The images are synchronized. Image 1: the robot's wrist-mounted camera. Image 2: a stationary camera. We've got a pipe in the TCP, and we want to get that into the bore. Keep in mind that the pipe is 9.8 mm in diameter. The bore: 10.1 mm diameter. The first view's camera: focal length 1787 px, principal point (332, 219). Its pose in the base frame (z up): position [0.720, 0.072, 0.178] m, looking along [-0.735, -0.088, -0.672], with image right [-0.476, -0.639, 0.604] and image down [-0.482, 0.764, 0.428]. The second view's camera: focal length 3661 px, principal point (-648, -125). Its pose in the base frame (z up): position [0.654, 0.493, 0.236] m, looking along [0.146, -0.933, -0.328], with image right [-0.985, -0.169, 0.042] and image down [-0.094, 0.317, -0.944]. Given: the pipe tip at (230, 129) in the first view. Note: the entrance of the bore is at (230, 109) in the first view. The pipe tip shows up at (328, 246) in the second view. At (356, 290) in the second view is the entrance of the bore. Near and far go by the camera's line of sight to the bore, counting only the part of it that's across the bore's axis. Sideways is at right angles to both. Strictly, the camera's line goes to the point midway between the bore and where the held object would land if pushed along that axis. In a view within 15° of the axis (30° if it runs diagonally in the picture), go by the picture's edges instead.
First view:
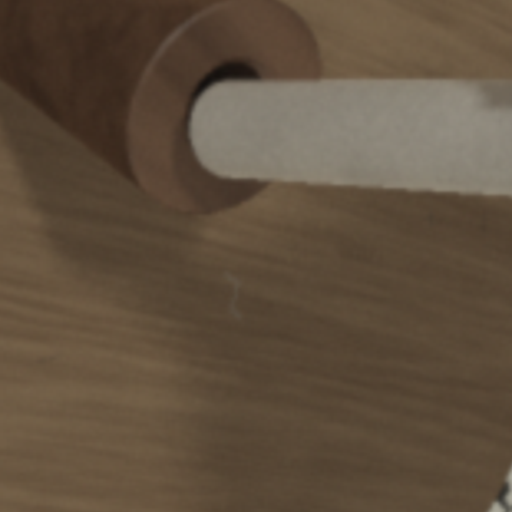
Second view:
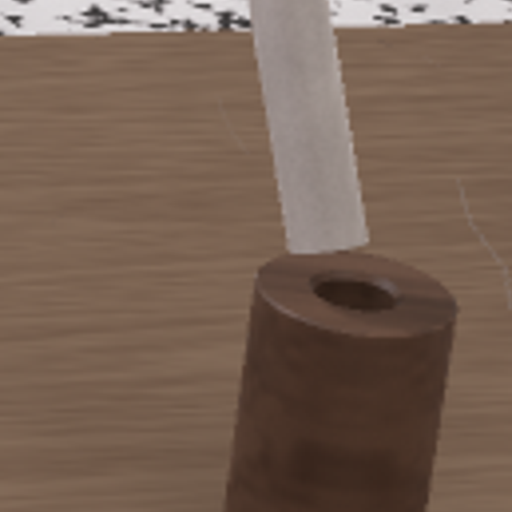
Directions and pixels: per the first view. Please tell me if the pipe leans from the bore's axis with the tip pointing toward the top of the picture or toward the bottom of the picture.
down

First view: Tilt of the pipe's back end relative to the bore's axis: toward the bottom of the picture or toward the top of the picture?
up

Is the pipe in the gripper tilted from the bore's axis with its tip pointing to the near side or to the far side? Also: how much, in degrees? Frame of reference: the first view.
far side, 13°

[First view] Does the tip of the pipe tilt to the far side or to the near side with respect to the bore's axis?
far side

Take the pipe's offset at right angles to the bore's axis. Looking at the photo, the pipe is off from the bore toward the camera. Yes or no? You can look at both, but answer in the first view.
Yes
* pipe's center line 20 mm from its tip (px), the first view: (353, 132)
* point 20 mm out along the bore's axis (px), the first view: (345, 187)
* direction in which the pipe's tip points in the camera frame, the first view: [-0.62, -0.06, 0.78]
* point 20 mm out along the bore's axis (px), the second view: (377, 145)
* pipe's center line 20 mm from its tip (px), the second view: (302, 89)
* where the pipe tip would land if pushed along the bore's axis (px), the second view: (321, 294)
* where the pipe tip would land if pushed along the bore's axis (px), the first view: (194, 103)
